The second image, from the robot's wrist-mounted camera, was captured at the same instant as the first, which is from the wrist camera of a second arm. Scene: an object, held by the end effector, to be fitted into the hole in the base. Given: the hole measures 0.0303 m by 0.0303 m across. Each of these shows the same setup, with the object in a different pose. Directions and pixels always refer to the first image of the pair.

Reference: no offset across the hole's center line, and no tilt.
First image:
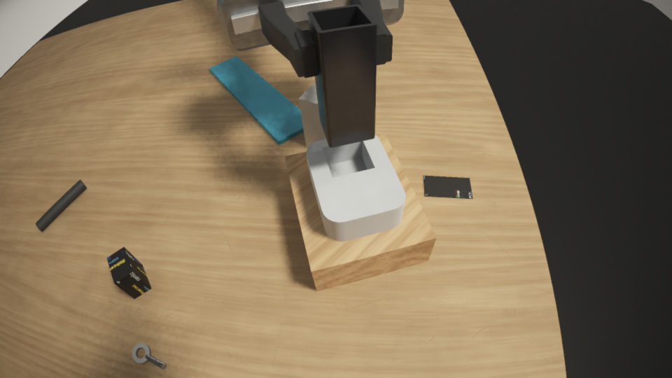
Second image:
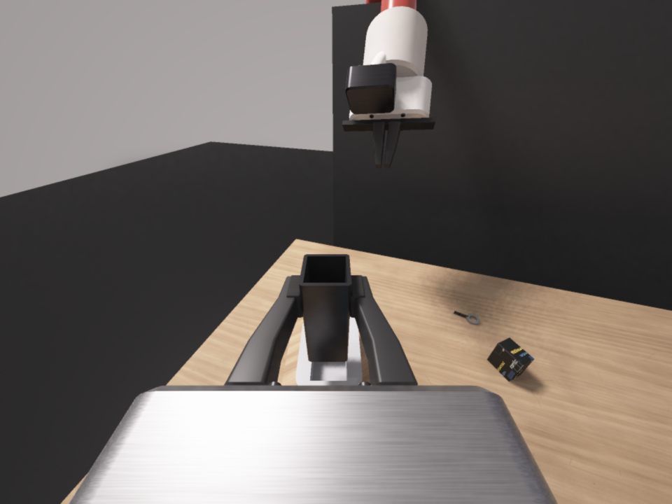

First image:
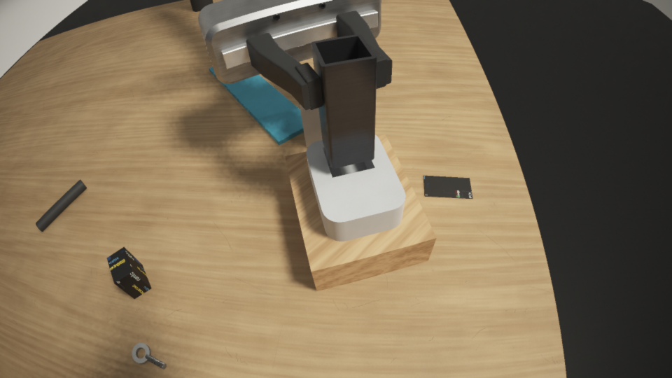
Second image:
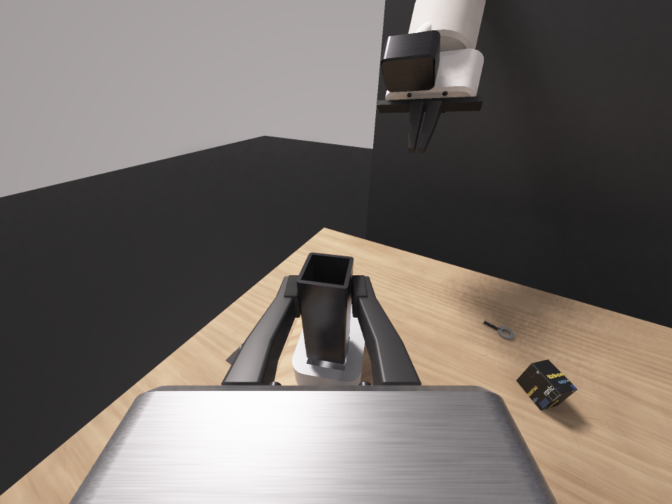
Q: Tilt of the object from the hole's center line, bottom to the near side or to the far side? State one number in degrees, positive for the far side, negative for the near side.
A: 0
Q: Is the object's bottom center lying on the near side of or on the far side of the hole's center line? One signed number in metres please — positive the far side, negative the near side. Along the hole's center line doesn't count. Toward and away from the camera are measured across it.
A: 0.0000
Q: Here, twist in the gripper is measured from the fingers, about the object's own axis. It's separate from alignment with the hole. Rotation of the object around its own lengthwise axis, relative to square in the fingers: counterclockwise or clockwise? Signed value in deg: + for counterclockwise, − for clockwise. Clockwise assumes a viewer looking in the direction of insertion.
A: -11
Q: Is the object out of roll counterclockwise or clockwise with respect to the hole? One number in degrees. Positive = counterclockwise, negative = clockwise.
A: 0
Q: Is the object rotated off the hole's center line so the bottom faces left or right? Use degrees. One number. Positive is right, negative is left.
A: 0
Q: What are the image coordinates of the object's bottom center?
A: [347, 148]
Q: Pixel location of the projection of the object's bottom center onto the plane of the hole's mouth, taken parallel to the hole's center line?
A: [348, 157]

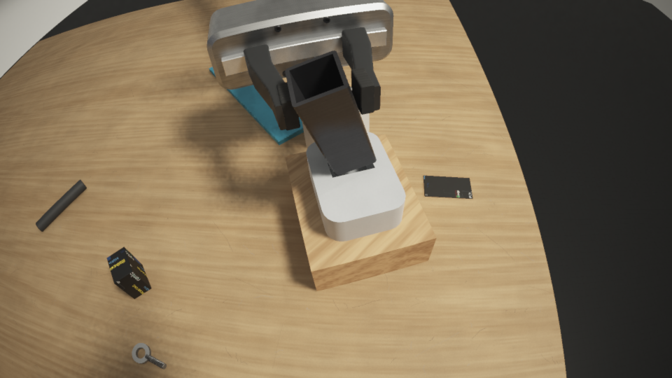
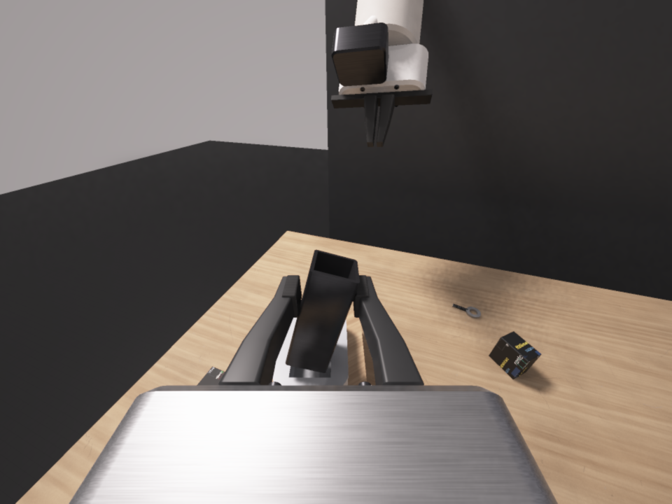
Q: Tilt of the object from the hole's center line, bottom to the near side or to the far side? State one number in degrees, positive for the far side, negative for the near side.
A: 13
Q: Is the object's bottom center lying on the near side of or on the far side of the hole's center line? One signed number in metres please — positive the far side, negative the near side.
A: -0.0004
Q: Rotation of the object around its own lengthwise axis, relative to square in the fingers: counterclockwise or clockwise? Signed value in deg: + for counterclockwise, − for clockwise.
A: -2
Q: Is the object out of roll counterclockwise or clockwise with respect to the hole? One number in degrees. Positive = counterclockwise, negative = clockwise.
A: -3
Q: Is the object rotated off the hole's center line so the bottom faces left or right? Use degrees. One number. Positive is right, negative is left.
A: 13
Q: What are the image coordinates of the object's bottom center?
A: [350, 151]
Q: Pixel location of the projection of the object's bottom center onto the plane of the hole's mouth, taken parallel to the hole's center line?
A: [351, 157]

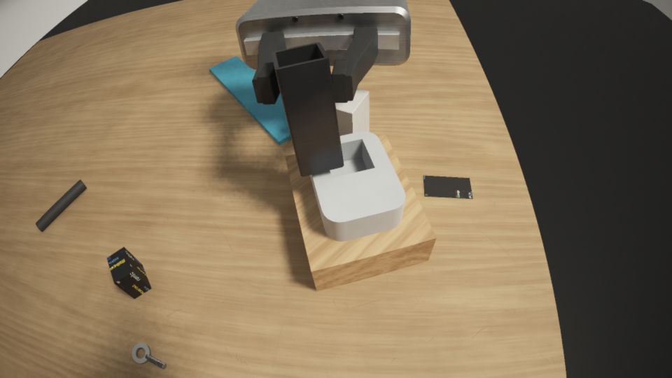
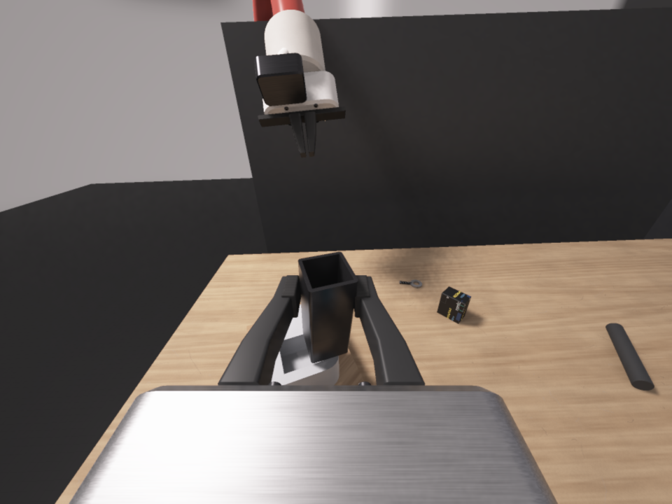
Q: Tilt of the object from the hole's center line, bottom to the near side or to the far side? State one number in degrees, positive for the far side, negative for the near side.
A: -8
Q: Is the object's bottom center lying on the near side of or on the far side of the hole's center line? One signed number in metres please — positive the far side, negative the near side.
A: -0.0023
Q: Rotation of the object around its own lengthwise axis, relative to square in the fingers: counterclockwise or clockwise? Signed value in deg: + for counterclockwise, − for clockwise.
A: 19
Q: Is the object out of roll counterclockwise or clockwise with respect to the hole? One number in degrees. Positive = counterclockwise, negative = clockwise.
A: -1
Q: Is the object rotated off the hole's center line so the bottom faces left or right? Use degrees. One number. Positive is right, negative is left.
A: 3
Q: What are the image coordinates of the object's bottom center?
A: [318, 158]
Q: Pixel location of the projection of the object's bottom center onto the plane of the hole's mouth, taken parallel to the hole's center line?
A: [319, 162]

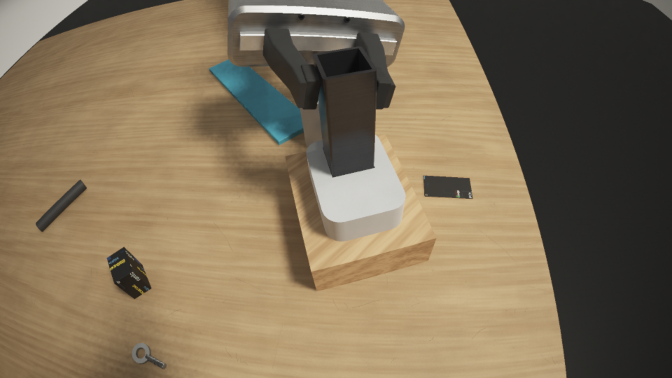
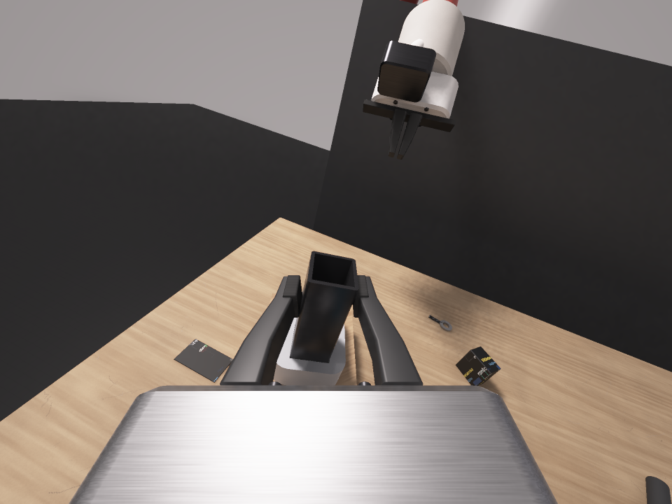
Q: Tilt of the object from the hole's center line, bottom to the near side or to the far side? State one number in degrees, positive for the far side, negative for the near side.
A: 0
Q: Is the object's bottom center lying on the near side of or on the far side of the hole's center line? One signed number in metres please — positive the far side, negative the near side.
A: 0.0000
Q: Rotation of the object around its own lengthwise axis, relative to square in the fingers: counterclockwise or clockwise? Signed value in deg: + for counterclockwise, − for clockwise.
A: 0
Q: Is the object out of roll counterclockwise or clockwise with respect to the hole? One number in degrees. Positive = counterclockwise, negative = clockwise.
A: 0
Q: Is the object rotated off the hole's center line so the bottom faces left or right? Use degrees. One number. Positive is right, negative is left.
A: 0
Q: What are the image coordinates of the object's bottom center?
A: [348, 157]
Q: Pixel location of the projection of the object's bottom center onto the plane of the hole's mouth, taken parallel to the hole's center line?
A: [348, 157]
